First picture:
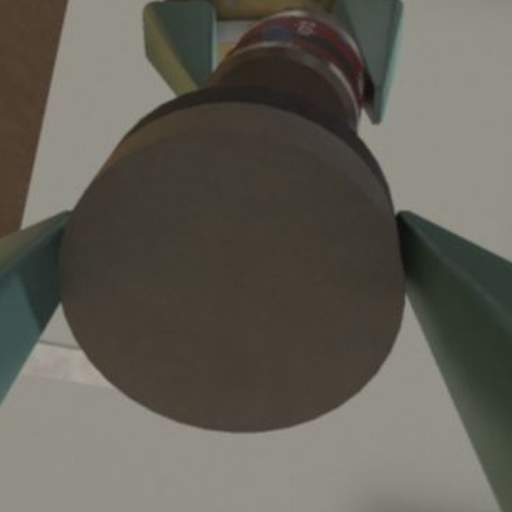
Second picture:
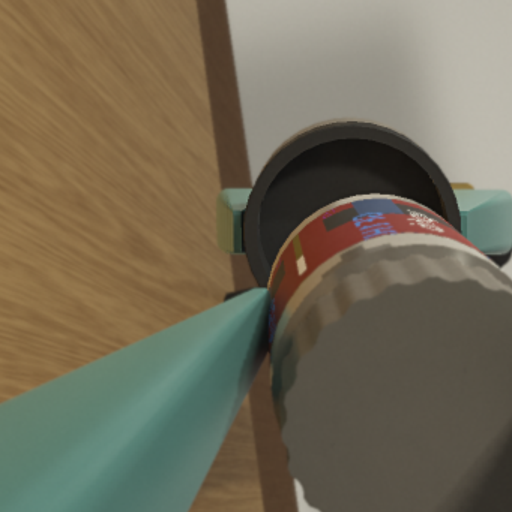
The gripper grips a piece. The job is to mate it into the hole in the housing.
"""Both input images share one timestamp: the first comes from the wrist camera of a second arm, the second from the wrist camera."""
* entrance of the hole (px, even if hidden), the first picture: [244, 228]
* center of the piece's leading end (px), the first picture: [273, 130]
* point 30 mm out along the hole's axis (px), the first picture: [258, 167]
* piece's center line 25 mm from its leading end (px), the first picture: [287, 100]
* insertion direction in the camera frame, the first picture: [-0.09, 0.41, -0.91]
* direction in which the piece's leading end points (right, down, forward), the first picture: [-0.17, 0.40, -0.90]
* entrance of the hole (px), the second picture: [353, 234]
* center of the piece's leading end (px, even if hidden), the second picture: [372, 294]
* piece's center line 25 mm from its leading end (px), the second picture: [392, 335]
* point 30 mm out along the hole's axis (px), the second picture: [358, 263]
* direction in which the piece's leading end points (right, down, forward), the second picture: [-0.19, -0.25, 0.95]
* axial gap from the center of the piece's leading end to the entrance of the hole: 51.8 mm
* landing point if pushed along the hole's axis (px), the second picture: [361, 238]
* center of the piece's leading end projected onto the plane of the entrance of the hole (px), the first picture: [254, 223]
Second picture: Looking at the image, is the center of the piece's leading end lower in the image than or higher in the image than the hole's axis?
lower
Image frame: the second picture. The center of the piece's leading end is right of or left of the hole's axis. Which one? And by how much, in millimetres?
1.9 mm right
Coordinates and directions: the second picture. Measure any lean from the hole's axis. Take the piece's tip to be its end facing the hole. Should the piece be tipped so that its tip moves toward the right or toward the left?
Its tip should move toward the right.
